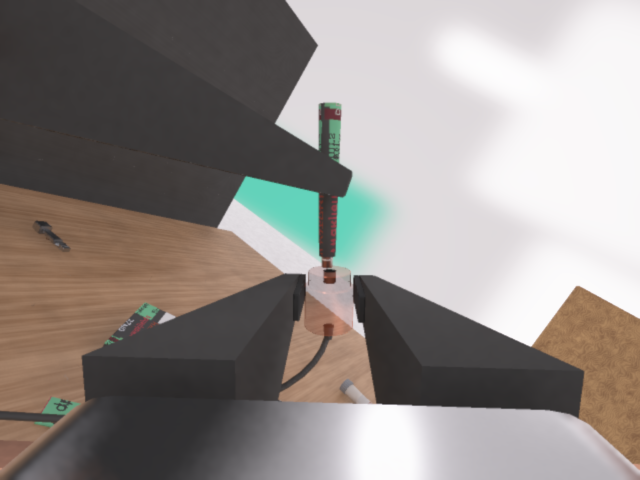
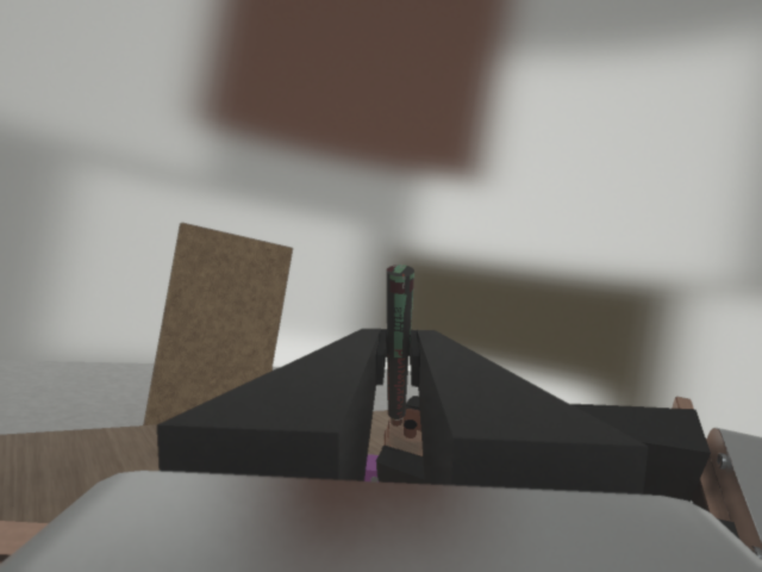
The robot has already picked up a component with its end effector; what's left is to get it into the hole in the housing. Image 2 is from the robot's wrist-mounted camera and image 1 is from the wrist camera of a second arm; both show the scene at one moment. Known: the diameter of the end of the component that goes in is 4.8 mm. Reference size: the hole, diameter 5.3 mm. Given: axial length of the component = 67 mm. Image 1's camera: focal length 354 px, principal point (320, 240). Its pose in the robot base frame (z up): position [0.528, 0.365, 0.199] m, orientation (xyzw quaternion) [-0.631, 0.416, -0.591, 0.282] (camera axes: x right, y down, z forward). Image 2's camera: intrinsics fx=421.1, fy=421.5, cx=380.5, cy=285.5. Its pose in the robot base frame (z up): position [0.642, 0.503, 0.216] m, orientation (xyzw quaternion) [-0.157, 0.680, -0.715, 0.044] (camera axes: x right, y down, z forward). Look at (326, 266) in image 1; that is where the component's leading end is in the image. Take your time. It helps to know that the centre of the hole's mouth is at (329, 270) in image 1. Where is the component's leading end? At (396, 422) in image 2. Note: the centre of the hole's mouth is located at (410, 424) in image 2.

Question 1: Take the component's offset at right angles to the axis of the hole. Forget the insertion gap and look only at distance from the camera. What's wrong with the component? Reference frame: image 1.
Too far from the camera.

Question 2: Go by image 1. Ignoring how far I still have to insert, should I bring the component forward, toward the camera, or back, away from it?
I should bring it forward.

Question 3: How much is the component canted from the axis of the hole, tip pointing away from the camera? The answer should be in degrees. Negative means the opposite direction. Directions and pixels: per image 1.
0
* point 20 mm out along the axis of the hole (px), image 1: (330, 223)
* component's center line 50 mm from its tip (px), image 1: (329, 148)
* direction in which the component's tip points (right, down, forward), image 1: [-0.01, 0.98, 0.19]
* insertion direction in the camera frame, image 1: [-0.01, 0.98, 0.19]
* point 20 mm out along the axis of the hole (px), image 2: (412, 385)
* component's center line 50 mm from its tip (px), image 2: (399, 314)
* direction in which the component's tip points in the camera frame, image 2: [0.00, 0.89, 0.46]
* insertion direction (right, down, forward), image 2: [0.00, 0.89, 0.46]
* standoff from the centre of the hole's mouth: 0.0 cm
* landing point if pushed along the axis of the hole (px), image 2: (396, 422)
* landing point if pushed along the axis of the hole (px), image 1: (326, 267)

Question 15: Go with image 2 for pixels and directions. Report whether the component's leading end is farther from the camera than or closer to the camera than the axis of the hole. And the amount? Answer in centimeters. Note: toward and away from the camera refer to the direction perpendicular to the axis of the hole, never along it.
farther, 0.1 cm
